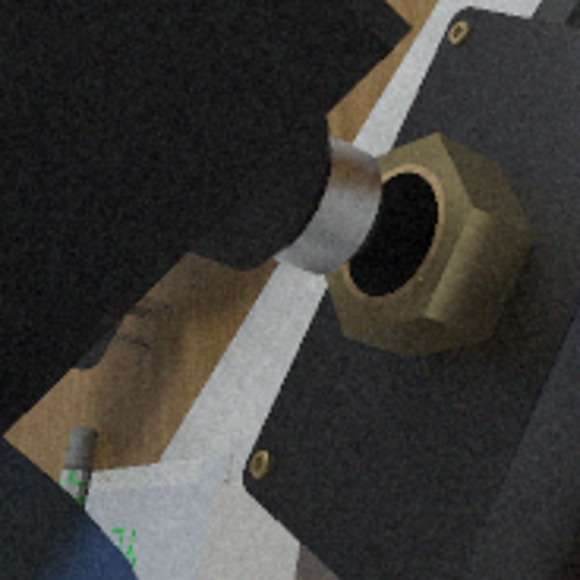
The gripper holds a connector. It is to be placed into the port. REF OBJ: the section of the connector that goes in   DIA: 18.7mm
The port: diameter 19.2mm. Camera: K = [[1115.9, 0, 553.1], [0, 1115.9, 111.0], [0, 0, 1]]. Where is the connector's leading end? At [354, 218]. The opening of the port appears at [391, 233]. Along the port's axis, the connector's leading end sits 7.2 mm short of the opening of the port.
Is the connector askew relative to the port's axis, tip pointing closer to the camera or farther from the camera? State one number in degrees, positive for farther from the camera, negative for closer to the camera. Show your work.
If it were straight, the connector would be seen about 54° from end-on
It's seen about 59° from end-on
Its rear end leans 59 - 54 = 5° farther from the camera, so its tip points closer to the camera
So: -5
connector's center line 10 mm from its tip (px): [297, 193]
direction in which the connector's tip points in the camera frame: [0.68, 0.40, 0.61]
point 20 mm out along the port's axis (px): [283, 188]
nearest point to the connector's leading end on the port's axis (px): [354, 218]
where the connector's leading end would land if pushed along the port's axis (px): [391, 234]
